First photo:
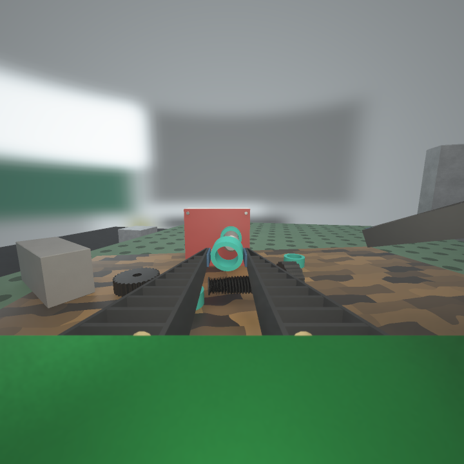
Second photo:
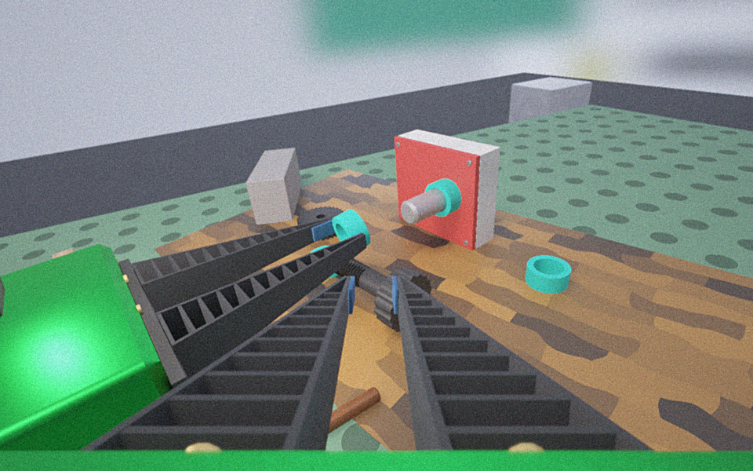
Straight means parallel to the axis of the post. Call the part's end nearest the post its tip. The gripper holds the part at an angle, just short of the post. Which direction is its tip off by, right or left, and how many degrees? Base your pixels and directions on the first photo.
Right, 6 degrees
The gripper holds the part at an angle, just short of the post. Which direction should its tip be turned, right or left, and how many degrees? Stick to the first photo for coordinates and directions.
Left, 6 degrees
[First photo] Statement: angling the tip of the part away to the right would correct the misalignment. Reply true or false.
false
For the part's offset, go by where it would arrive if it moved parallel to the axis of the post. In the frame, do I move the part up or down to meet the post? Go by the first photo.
down
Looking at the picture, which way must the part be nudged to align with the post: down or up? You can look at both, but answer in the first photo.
Down
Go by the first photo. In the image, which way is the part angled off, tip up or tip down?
Tip up
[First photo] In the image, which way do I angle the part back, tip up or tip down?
Tip down
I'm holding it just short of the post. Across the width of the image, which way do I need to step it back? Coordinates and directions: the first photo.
To the right.
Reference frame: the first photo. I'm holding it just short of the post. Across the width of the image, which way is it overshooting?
To the left.
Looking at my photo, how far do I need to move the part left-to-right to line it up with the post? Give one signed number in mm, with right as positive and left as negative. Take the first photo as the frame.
+4 mm
